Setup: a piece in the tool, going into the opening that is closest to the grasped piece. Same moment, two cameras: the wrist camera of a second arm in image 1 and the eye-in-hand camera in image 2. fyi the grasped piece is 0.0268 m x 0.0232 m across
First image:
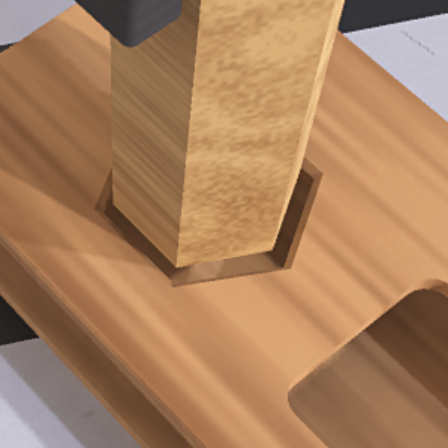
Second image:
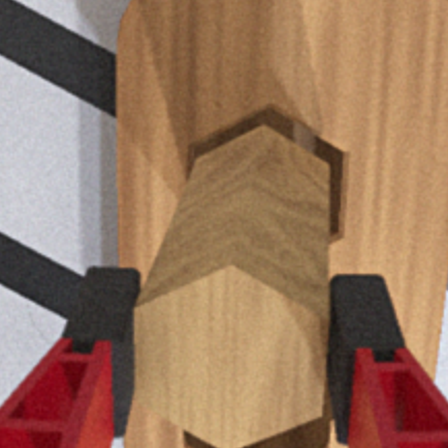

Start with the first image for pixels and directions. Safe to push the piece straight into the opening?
No. Tilt the piece's back end 3° to the far side, pivoting on its tip. Then guide it straight in.
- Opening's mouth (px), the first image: (209, 191)
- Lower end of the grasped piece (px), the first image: (206, 187)
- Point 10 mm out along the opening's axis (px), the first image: (217, 147)
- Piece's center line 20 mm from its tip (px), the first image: (217, 98)
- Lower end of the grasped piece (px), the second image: (261, 196)
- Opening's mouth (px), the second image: (267, 192)
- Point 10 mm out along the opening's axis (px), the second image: (267, 212)
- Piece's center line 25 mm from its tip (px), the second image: (250, 254)
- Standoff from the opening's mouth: 2.0 mm
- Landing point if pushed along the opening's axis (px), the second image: (261, 193)
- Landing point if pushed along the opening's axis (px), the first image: (204, 195)
